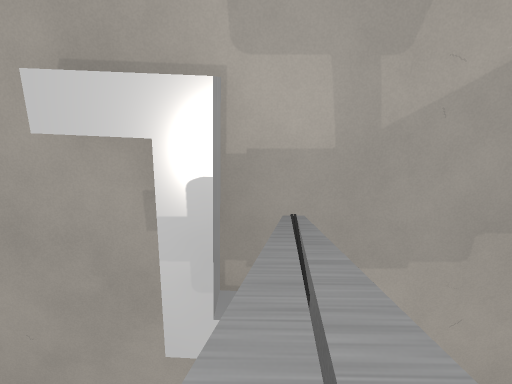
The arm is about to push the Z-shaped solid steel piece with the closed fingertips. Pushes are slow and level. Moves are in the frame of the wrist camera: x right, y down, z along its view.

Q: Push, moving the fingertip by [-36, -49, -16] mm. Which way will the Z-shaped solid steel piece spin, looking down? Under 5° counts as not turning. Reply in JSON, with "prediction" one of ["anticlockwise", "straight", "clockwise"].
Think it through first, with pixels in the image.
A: The push goes from [292, 235] to [182, 83].
In the image, it goes mostly up.
The center of mass is at [191, 226].
The push's line passes right of the center of mass.
Pushing up, right of the center of mass, turns it counterclockwise.
Answer: {"prediction": "anticlockwise"}
